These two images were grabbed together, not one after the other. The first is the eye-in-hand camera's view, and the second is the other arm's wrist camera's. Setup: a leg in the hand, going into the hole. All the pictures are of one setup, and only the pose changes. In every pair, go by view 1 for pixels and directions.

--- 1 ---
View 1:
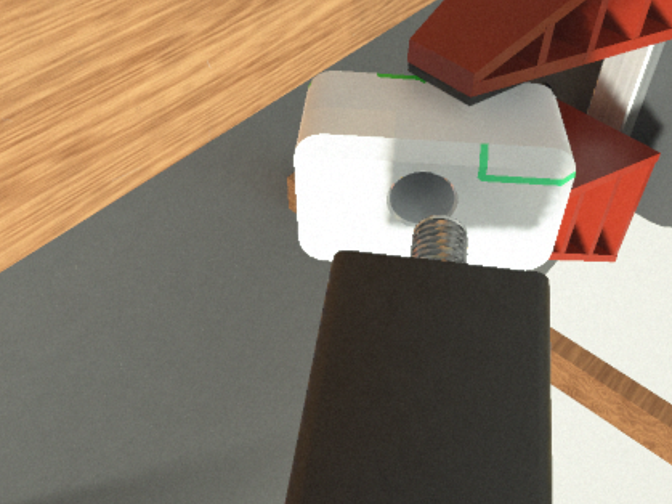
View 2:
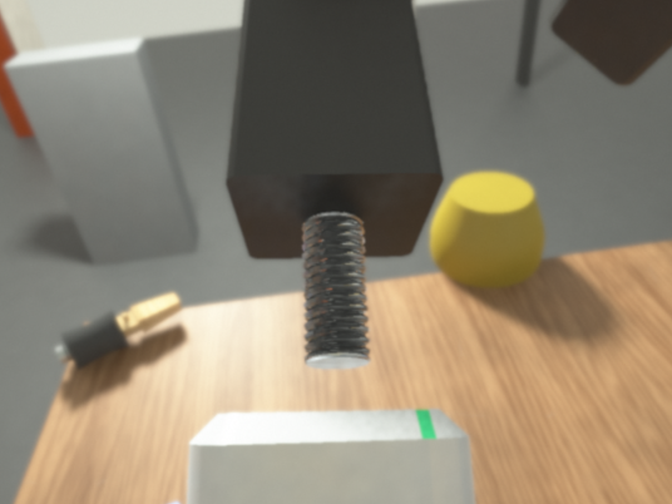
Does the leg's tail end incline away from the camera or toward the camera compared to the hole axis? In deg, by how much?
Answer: Toward, 0.4°

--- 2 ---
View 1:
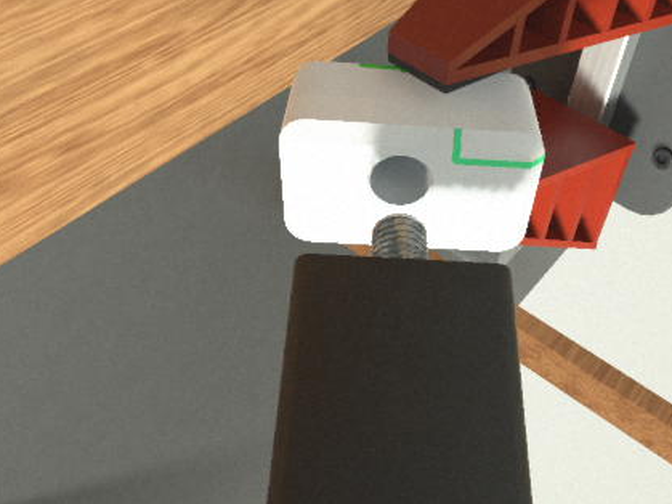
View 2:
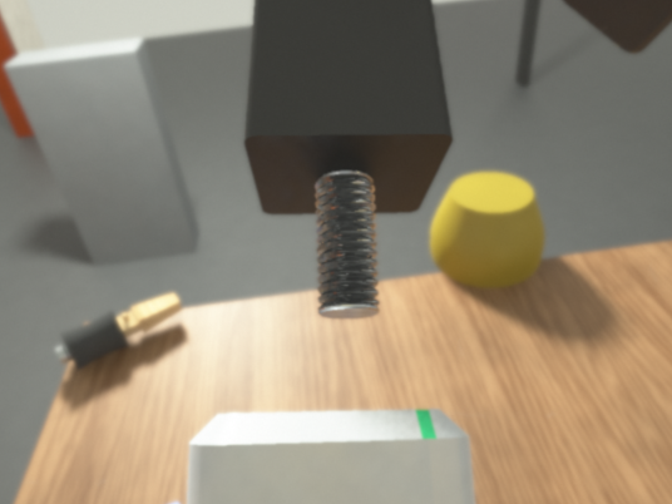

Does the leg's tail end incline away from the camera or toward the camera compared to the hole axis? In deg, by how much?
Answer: 0.0°

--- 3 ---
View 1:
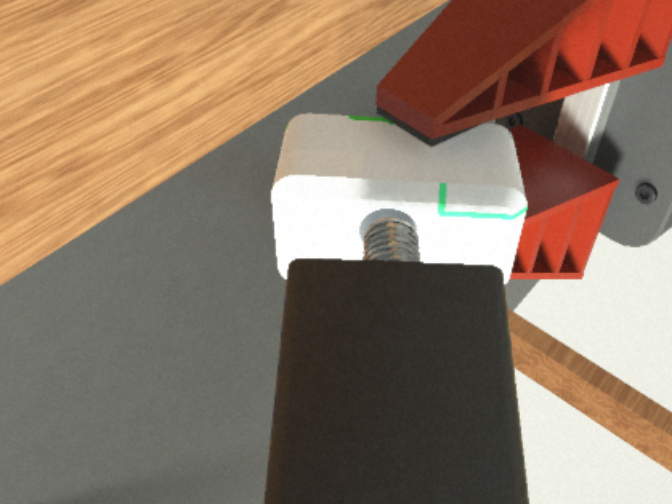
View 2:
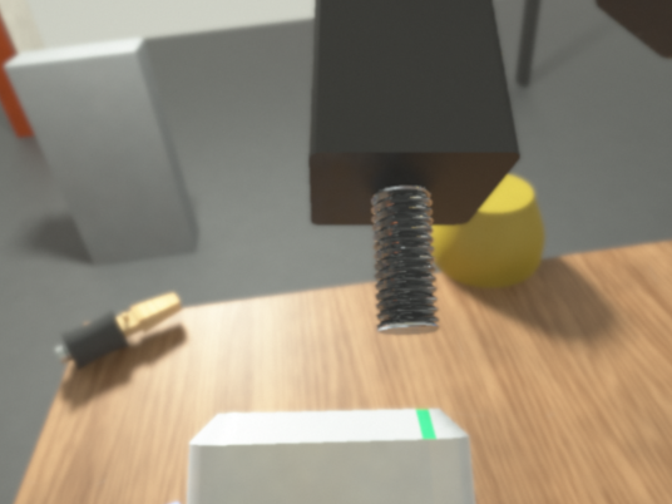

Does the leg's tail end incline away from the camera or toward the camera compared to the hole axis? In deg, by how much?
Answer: Toward, 0.6°
